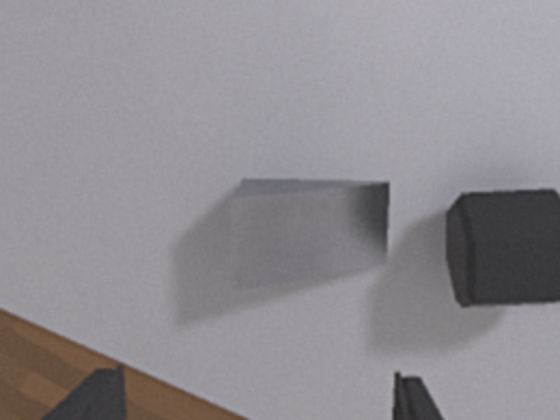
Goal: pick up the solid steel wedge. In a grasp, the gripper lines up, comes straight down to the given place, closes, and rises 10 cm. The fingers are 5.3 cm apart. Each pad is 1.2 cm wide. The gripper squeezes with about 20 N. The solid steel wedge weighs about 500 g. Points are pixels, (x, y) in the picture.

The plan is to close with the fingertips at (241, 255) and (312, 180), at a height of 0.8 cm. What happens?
A finger hits the solid steel wedge on the way in.
